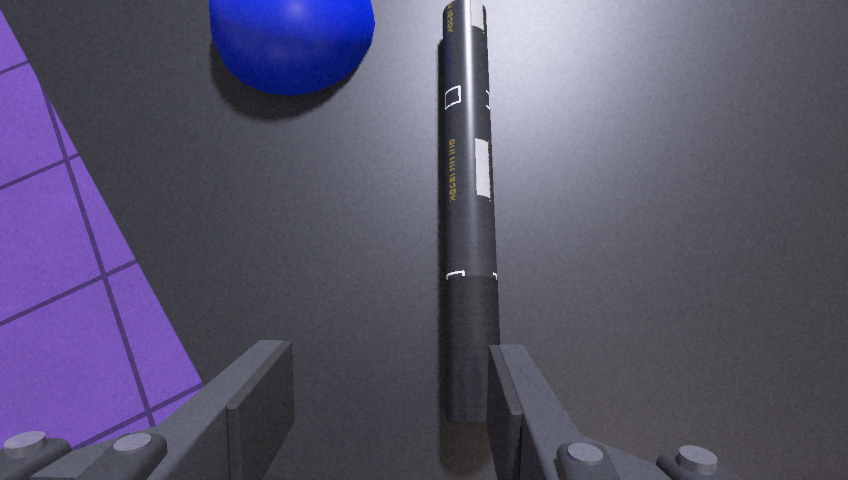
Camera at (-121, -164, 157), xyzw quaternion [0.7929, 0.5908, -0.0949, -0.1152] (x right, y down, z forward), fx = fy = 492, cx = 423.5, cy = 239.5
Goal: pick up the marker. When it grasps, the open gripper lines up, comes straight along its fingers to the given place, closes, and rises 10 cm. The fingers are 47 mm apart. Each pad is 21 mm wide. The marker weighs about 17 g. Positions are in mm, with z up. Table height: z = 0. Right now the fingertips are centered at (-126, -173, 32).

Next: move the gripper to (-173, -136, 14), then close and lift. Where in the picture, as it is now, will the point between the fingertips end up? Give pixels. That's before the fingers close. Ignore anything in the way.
(468, 197)

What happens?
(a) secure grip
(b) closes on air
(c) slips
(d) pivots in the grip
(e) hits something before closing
a

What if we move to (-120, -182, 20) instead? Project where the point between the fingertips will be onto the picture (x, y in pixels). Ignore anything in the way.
(369, 415)

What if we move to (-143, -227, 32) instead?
(161, 380)

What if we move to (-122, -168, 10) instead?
(418, 393)

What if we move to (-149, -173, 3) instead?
(378, 311)
